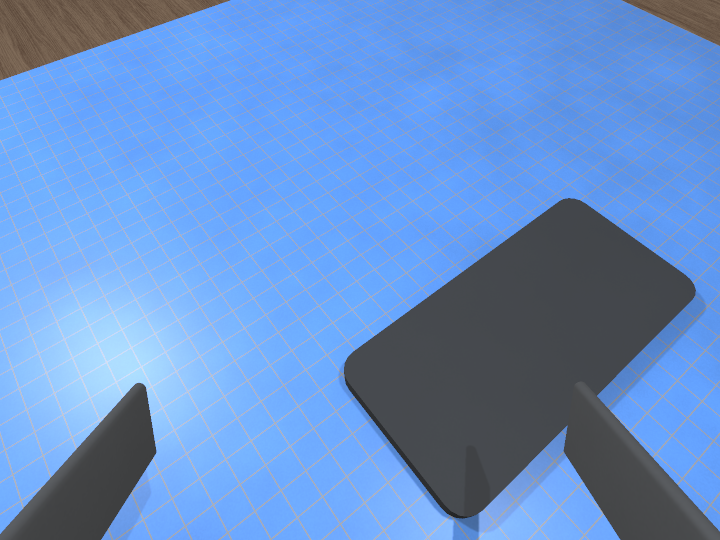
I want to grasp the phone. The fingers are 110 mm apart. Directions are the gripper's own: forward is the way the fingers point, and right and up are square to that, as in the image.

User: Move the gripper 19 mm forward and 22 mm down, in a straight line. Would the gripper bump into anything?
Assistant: No

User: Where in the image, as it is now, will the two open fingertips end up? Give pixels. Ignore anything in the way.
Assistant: (187, 443) and (532, 442)

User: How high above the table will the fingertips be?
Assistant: 42 mm

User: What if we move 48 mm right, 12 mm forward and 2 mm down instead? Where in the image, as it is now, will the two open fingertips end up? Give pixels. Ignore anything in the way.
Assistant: (337, 401) and (715, 400)

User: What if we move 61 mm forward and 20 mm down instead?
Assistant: (225, 368) and (494, 367)

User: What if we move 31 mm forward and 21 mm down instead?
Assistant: (200, 415) and (519, 414)

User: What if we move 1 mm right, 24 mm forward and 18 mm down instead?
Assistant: (194, 421) and (529, 420)

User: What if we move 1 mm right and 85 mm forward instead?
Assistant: (240, 302) and (485, 301)

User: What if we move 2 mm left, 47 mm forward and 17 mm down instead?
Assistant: (208, 381) and (499, 380)
